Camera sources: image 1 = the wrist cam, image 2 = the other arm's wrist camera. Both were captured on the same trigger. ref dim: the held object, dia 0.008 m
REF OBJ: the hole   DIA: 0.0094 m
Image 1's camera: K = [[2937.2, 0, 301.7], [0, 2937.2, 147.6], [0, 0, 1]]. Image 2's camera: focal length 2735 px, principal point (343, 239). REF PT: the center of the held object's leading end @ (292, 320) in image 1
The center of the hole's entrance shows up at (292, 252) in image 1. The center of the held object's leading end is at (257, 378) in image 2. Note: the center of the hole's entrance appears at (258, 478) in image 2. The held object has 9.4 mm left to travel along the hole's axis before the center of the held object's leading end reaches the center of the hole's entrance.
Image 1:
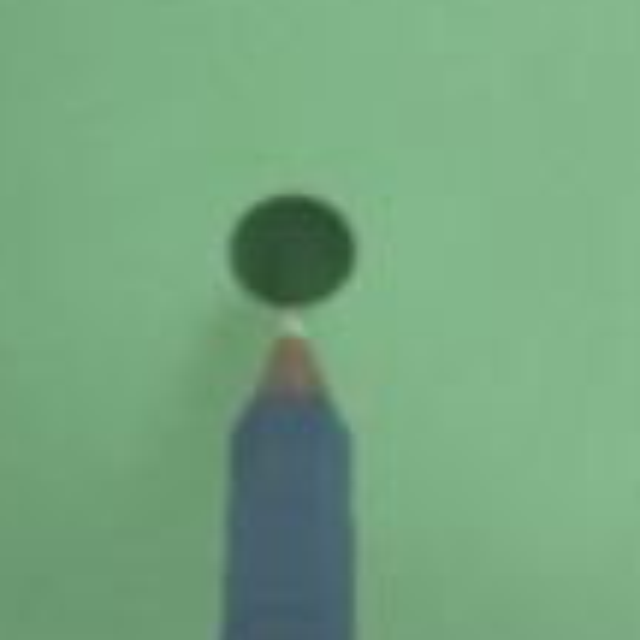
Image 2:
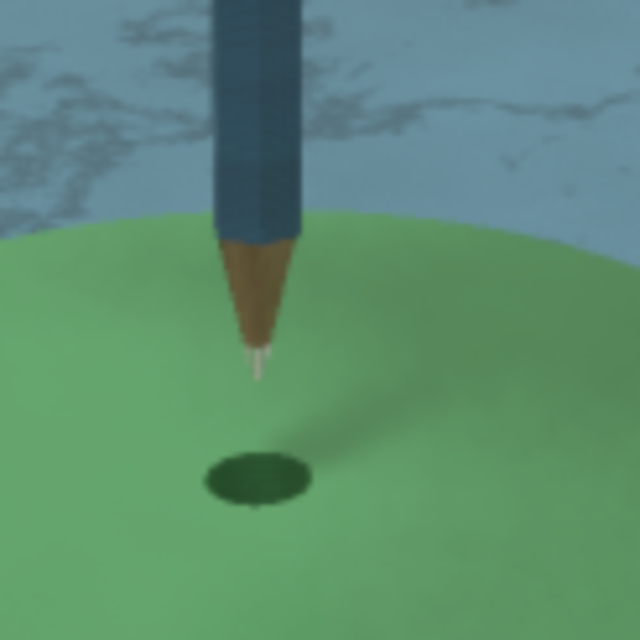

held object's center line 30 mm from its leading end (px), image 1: (289, 585)
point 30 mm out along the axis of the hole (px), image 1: (292, 471)
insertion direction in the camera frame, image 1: [0.00, -0.43, 0.90]
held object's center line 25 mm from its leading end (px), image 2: (256, 98)
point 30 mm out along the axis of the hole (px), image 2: (246, 156)
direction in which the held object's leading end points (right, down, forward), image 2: [-0.01, 0.93, 0.37]
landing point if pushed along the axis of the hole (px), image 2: (260, 475)
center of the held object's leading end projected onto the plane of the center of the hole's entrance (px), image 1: (292, 258)
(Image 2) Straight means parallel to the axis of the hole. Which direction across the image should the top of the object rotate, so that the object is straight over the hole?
Left
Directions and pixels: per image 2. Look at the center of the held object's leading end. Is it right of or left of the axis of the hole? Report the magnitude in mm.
right, 0.2 mm
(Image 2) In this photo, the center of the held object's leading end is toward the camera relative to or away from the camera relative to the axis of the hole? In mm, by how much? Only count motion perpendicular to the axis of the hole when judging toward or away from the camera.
away, 0.5 mm
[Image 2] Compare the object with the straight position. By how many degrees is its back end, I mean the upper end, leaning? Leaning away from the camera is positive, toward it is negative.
+3°
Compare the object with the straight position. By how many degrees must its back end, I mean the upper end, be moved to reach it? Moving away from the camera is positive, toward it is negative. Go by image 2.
-3°
